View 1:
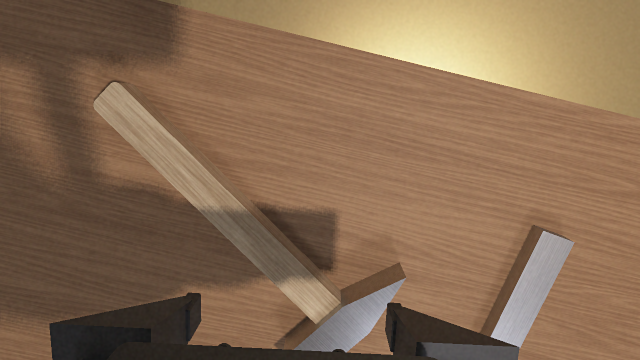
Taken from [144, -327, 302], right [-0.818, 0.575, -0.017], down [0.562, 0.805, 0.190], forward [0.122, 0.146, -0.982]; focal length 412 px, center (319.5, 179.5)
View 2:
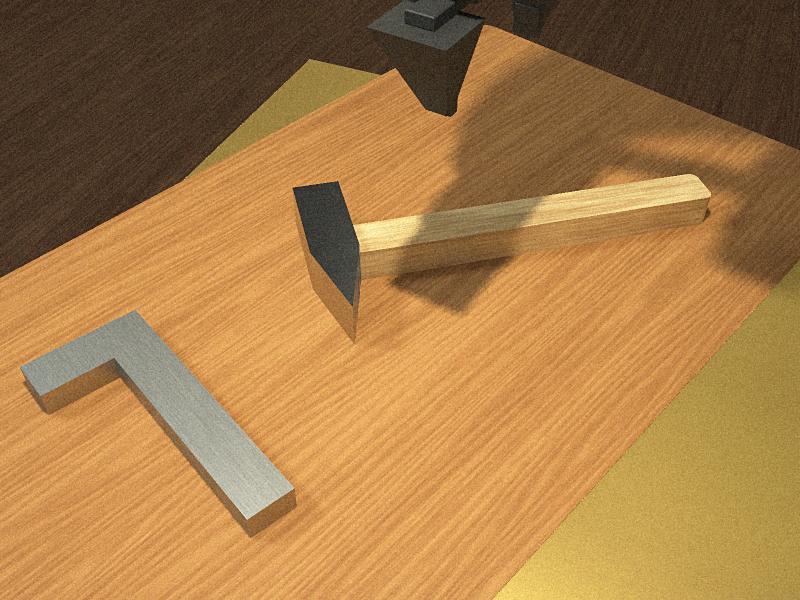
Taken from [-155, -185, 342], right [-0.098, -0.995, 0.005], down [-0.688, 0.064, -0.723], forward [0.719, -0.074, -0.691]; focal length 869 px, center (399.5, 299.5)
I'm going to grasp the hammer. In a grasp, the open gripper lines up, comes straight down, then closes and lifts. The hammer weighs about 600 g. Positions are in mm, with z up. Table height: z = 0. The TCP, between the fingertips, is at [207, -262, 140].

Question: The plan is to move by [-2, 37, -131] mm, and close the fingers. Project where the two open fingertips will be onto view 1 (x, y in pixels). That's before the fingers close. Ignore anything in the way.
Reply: [285, 257] and [390, 263]

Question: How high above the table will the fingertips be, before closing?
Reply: 9 mm

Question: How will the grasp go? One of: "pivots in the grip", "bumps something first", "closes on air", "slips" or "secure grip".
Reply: bumps something first

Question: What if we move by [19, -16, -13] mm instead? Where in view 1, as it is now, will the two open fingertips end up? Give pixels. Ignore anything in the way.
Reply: [155, 288] and [327, 297]

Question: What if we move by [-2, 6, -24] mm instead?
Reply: [227, 288] and [389, 296]

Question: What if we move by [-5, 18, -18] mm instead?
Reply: [244, 313] and [410, 321]
